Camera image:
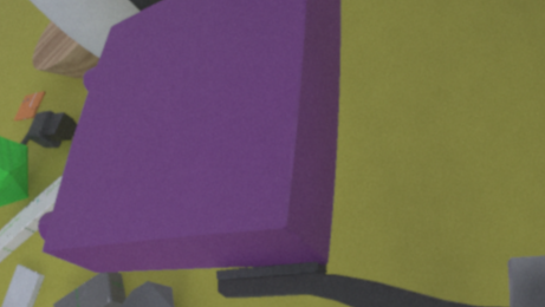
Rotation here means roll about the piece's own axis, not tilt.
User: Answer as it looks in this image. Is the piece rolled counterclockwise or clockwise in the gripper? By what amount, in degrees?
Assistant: 13.8° clockwise
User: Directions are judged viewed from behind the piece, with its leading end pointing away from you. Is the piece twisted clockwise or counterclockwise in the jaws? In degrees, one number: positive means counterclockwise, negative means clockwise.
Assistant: -13.8
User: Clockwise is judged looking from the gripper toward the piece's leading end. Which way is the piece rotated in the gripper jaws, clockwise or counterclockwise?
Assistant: clockwise
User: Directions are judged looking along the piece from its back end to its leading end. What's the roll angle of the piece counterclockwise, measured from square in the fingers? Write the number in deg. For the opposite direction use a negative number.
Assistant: -13.8
